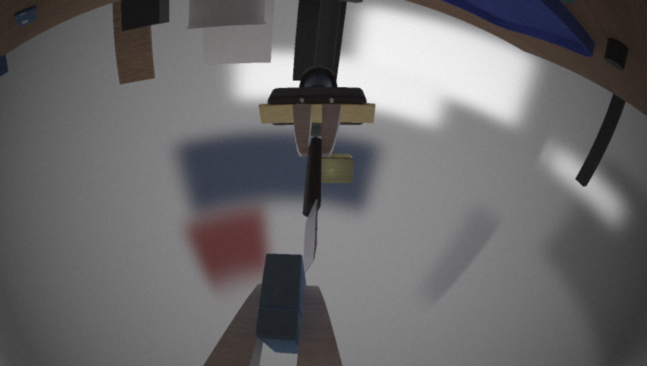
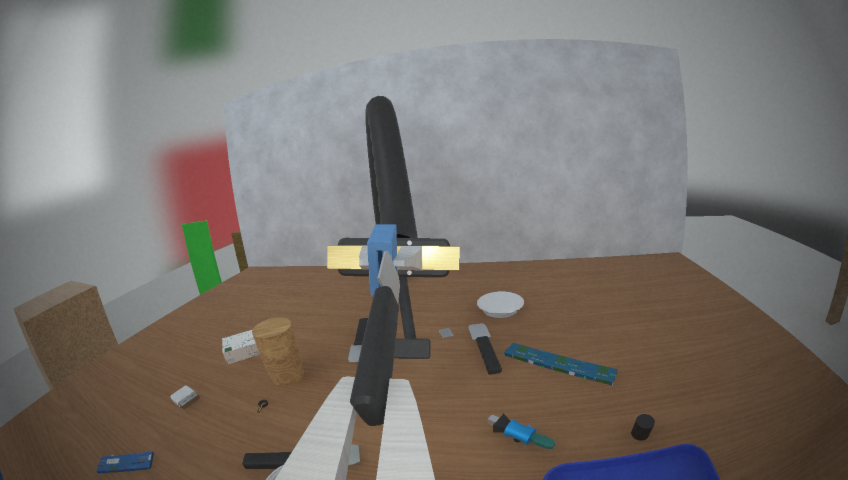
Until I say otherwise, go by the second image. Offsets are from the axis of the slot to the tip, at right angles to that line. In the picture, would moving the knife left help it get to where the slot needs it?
Yes
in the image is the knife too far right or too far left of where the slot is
too far right
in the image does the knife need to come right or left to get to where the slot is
left
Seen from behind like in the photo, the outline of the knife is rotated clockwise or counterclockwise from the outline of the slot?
counterclockwise
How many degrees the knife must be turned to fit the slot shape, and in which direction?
18° clockwise
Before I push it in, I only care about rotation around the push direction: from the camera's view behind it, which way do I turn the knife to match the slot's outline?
Clockwise
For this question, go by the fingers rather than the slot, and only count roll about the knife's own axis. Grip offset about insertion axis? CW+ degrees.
-18°
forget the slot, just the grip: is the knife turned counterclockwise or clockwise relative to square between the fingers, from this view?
counterclockwise
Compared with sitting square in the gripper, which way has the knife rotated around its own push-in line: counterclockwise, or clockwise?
It has rotated counterclockwise, by 18 degrees.
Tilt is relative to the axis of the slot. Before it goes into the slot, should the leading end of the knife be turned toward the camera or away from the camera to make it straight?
away
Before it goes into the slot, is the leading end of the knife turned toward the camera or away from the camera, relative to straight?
toward
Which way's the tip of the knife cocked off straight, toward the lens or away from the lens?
Toward
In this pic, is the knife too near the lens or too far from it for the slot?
Too near
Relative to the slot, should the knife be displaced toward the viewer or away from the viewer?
Away from the viewer
